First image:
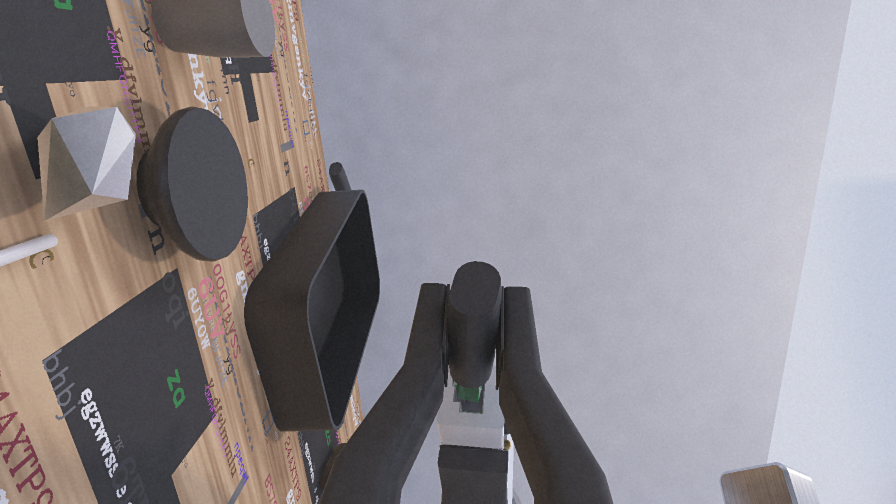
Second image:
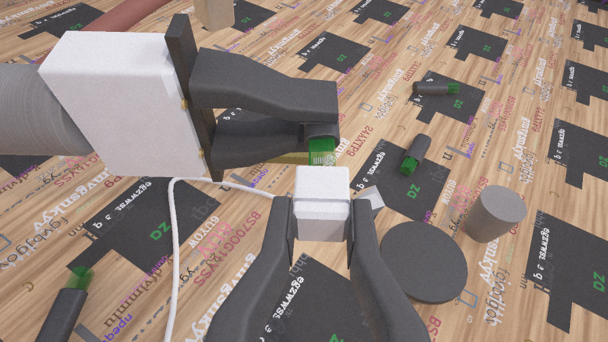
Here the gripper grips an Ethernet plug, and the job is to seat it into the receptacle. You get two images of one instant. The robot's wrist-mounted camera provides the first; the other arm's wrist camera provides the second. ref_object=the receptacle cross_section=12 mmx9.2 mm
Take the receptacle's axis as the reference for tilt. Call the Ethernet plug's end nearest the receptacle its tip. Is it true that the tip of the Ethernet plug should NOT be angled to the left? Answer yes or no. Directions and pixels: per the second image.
no
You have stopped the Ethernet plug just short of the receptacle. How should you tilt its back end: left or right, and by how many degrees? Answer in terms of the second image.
Right, 2°
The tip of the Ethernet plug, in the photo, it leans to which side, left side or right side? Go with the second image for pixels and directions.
right
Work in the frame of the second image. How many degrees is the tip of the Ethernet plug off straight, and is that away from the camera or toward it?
3°, away from the camera
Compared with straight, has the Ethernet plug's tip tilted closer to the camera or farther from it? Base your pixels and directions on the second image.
Farther from the camera.
